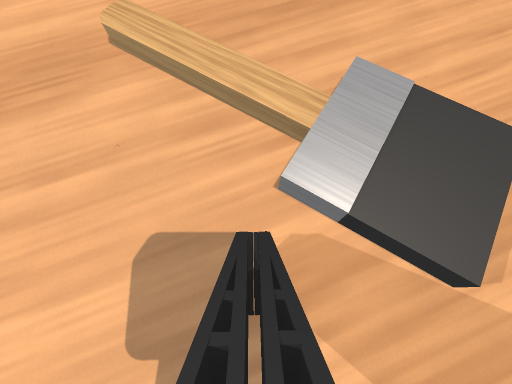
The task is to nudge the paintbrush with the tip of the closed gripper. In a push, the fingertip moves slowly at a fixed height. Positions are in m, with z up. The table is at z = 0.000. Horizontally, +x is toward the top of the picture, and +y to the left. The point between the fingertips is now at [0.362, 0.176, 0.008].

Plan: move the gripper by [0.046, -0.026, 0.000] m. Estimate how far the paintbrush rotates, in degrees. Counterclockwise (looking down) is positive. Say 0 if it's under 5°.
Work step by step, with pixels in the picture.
The push goes from [253, 253] to [319, 134].
In the picture, it goes mostly up.
The center of mass is at [327, 125].
The push's line passes through the center of mass.
Pushing up, through the center of mass, slides it with almost no turn.
Answer: 0
